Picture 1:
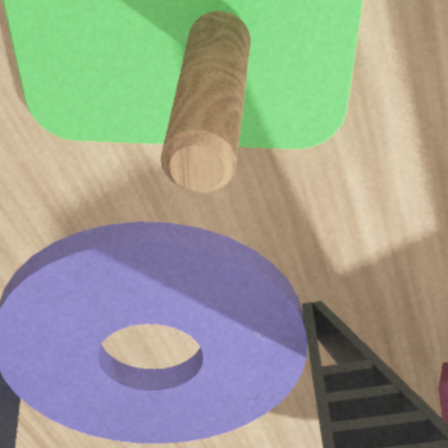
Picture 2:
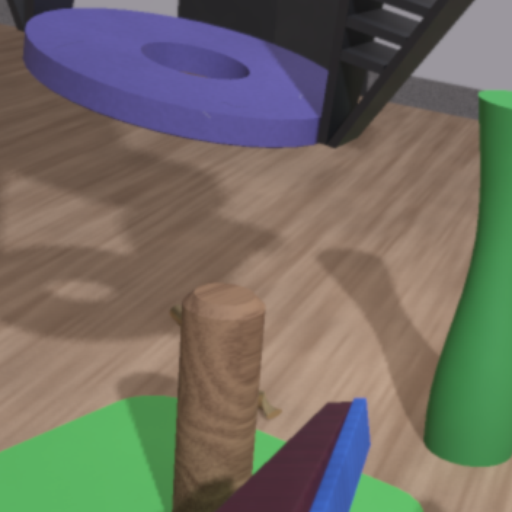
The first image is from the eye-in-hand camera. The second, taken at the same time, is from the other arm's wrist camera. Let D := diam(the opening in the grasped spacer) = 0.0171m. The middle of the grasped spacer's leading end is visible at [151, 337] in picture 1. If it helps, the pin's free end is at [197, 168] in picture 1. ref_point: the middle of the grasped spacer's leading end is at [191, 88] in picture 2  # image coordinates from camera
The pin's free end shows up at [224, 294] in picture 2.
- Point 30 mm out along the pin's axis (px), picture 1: [177, 280]
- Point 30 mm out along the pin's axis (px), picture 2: [235, 130]
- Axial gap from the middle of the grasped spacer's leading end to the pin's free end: 36.8 mm
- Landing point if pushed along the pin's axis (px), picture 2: [182, 296]
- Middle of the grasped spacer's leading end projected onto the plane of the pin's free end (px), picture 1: [178, 196]

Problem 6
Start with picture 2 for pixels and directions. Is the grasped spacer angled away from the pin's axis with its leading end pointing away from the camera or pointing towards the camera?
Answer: Away

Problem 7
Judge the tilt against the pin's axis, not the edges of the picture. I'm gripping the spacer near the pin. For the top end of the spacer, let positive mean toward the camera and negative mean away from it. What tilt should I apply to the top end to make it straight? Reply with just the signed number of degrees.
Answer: -4

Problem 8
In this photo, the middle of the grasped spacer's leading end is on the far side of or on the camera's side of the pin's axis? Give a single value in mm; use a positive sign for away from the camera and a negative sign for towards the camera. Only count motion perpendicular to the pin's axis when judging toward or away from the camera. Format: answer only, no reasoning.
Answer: -2.7

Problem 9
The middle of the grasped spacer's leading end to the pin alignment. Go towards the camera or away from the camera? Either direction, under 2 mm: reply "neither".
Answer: Away

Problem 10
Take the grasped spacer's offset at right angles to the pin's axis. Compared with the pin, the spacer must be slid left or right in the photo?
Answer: Right

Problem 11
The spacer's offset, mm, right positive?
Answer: -7.3 mm

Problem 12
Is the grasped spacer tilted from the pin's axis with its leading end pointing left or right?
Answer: Left

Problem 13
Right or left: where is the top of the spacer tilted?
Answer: right

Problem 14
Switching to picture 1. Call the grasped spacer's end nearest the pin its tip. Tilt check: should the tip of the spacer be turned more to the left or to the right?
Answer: right

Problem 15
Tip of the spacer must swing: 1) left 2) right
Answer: 2

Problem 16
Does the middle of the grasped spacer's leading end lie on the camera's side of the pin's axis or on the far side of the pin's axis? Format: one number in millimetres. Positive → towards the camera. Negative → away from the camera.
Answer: -7.3

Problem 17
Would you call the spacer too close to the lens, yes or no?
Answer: No
